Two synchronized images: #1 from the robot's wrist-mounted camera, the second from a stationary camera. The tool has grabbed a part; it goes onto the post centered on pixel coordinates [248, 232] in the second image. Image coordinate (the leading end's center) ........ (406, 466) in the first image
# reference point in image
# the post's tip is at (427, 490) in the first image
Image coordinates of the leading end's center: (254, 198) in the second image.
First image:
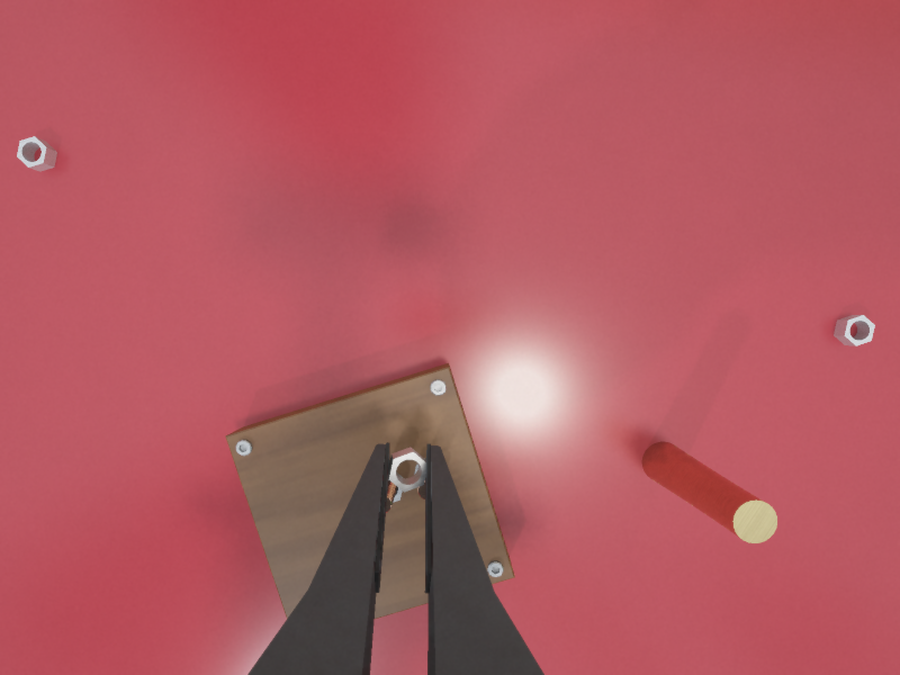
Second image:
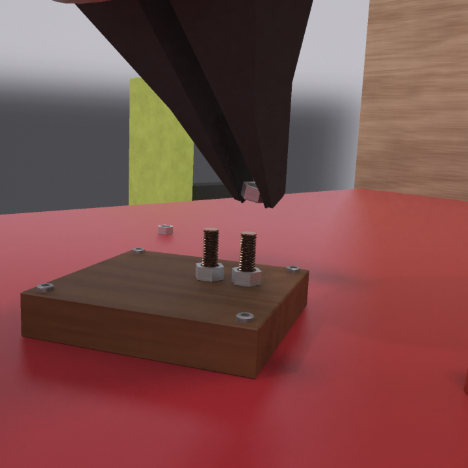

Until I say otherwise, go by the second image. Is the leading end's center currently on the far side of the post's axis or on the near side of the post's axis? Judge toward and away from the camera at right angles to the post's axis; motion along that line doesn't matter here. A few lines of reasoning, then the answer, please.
The second image: leading end at (254, 198), post at (248, 232)
The first image: leading end at (406, 466), post at (427, 490)
Let g be the gap along the axis, d the offset away from the second image's camera, and s the offset to the right in the second image
s ≈ 1.4 mm
In the second image it looks 12.8 mm out along the axis: 0.98 g + 0.18 d = 12.8
In the first image it looks -5.9 mm out along the axis: 0.34 g - 0.73 d - 0.6 s = -5.9
Solving: g = 10.9 mm, d = 12.0 mm
Answer: Far side

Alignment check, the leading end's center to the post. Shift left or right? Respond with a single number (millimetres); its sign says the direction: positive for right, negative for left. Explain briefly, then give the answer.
Leading end at (254, 198), post at (248, 232)
Gap along the axis ≈ 10.8 mm
Pushed straight on, it lands at (252, 227)
Its miss has a component of 3.8 px right
Scale that way ≈ 2.74 px/mm
Offset = 3.8 / 2.74 = 1.4 mm
Answer: -1.4

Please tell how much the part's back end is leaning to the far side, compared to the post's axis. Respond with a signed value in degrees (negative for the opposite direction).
-8
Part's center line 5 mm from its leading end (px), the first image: (408, 472)
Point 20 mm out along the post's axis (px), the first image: (424, 517)
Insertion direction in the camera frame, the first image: [0.01, -0.05, 1.00]
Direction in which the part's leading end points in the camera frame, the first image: [-0.21, -0.07, 0.98]
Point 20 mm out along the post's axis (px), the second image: (251, 176)
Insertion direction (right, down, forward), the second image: [-0.04, 0.98, 0.18]
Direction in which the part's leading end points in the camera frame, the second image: [-0.21, 0.93, 0.32]
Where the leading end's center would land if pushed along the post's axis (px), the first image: (409, 455)

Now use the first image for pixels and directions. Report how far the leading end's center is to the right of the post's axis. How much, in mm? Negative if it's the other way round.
-7.2

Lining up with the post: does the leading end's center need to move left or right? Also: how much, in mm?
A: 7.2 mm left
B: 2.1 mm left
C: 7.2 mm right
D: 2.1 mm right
C
